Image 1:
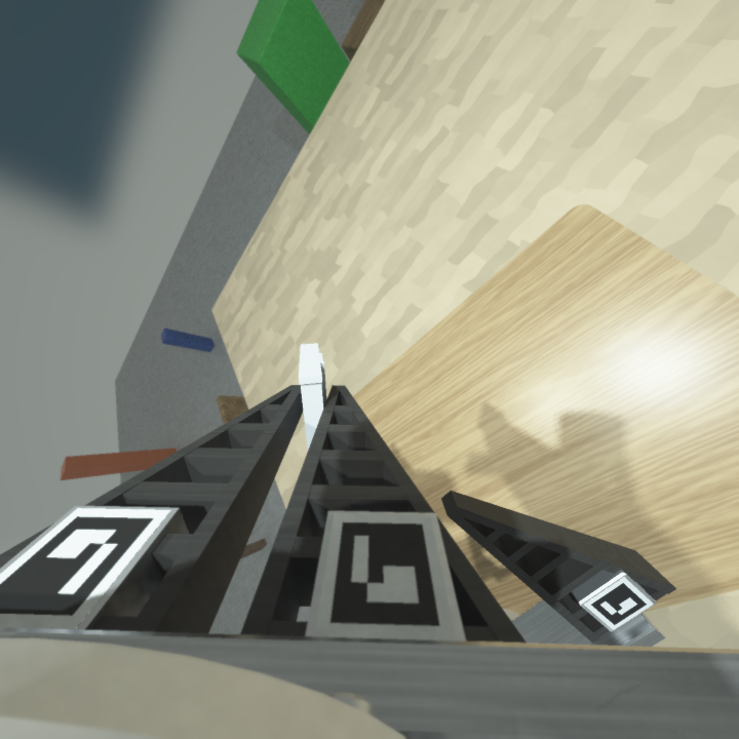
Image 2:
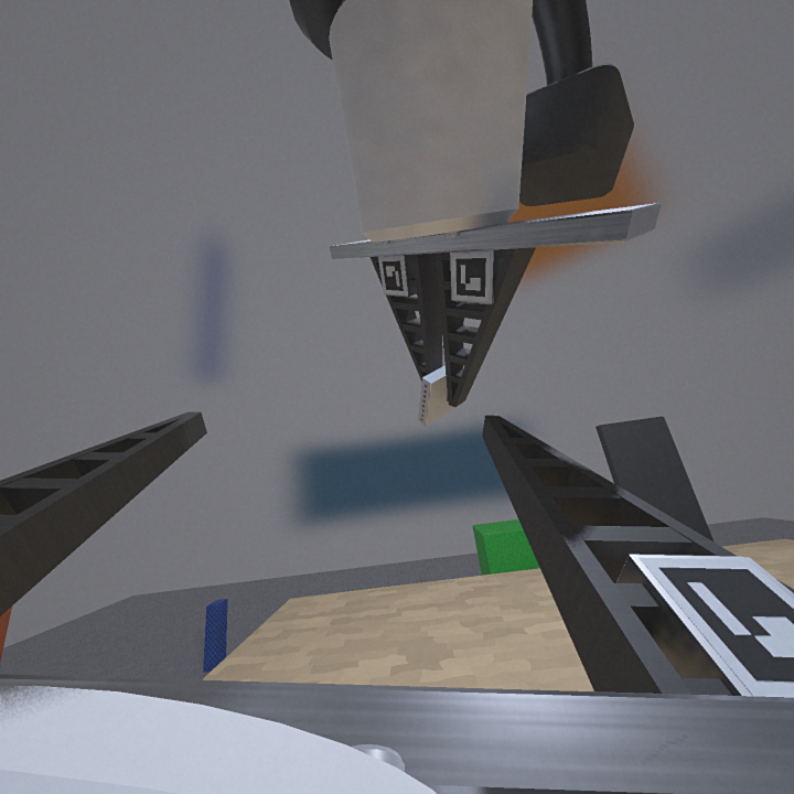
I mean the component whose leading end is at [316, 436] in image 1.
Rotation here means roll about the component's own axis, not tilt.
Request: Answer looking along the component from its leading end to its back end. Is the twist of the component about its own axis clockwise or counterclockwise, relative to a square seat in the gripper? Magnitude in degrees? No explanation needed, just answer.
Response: 13° clockwise
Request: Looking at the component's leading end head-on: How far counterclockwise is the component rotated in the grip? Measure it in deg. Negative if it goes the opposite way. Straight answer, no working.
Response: -13
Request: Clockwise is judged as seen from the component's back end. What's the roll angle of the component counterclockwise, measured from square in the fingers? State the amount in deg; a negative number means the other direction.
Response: 13
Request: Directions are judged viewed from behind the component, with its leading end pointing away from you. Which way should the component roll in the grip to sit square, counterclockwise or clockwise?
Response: clockwise
